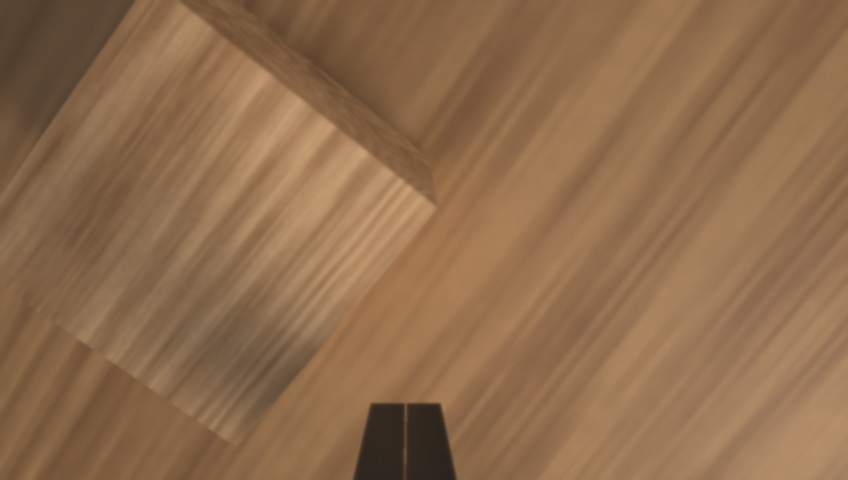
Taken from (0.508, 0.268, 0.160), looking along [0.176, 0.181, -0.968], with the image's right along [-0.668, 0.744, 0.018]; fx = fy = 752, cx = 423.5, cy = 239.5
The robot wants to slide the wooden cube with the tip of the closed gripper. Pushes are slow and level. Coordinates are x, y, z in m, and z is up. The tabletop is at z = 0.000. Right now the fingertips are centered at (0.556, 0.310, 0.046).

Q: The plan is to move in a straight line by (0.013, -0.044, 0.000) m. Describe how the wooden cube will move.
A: It slides, and turns clockwise by about 40° (seen from above).
